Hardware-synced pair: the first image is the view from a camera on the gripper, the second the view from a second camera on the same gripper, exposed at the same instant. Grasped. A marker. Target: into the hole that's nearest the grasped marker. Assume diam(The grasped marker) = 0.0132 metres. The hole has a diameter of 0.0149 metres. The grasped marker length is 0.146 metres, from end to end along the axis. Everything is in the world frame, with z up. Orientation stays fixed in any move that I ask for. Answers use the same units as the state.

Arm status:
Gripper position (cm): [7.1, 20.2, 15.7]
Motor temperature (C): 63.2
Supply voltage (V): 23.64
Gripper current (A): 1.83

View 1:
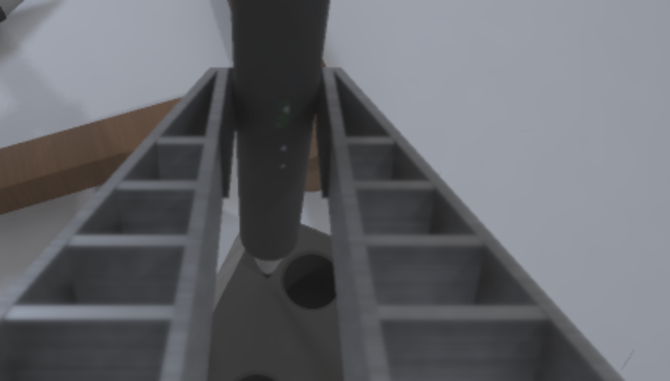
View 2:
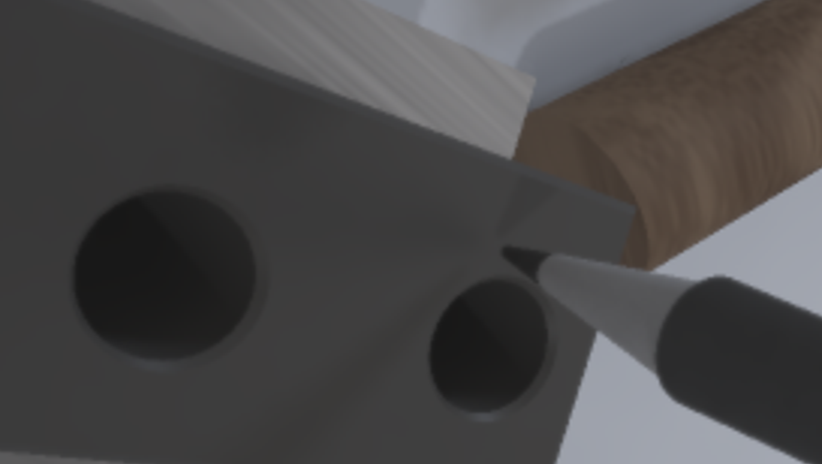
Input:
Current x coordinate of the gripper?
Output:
7.1 cm
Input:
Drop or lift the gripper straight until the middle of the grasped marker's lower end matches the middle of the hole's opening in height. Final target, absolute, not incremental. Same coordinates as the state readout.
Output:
[7.1, 20.2, 15.5]
